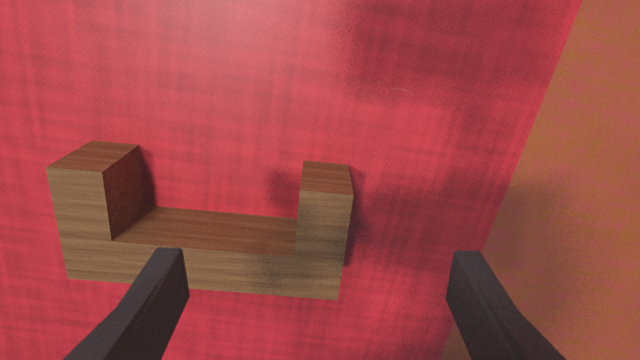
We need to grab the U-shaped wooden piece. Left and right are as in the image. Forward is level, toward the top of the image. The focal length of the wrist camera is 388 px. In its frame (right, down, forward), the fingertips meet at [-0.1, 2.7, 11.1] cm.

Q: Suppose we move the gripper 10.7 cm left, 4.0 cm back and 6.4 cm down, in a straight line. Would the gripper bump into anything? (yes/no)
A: yes

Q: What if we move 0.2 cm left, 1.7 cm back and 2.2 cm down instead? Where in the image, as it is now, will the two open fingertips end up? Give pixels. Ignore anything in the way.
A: [206, 274] and [417, 276]

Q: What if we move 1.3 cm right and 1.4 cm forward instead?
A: [227, 229] and [503, 232]

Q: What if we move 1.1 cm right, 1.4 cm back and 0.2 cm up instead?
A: [227, 315] and [479, 318]

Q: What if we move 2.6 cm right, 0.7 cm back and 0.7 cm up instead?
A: [275, 308] and [544, 310]

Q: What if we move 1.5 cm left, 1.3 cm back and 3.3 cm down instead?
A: [179, 245] and [378, 247]
